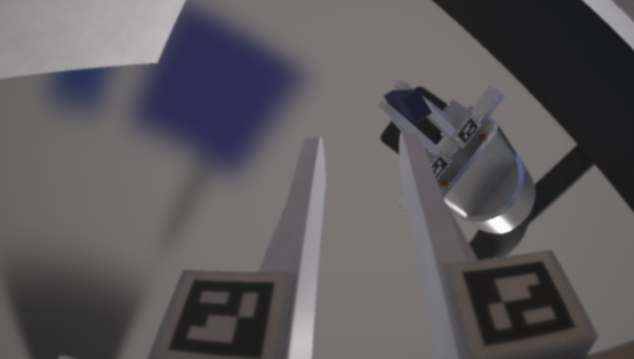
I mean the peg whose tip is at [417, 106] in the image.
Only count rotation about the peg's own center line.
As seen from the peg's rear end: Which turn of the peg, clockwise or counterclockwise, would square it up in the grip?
clockwise
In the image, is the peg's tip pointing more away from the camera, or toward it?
toward
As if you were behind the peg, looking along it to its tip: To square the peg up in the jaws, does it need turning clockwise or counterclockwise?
clockwise
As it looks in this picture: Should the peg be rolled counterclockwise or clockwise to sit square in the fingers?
counterclockwise
